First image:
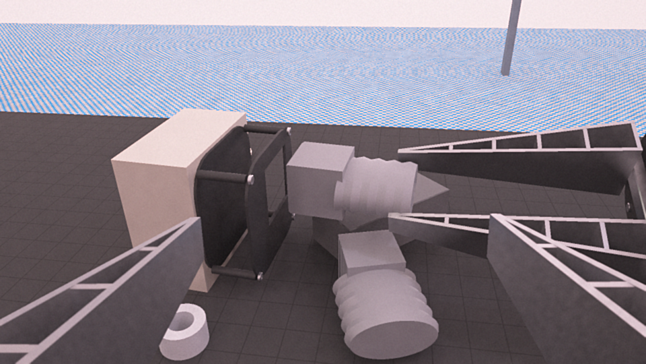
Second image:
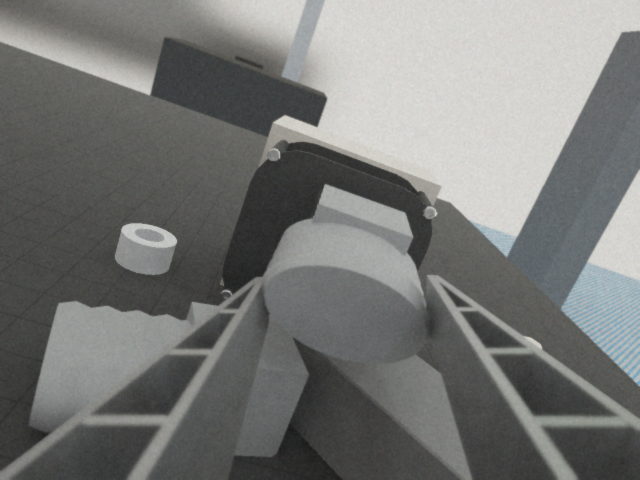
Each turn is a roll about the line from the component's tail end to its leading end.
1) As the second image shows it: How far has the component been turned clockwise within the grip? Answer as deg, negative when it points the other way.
20.7
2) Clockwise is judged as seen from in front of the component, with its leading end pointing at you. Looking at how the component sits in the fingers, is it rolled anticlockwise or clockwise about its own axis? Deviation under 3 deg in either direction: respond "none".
Anticlockwise
